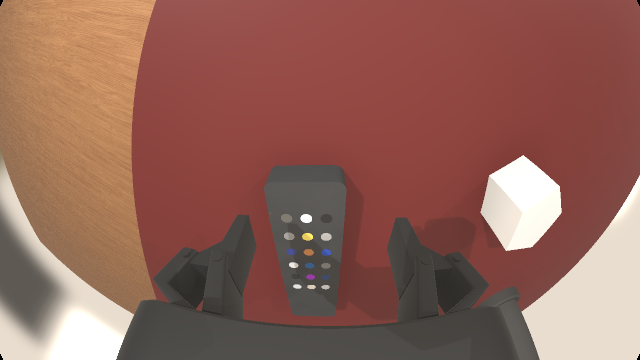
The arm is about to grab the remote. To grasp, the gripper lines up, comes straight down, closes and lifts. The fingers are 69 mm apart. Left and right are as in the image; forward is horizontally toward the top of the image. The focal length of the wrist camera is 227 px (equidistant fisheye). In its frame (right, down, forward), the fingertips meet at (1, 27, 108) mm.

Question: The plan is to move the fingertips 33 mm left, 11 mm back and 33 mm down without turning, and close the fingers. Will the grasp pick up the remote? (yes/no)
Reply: no
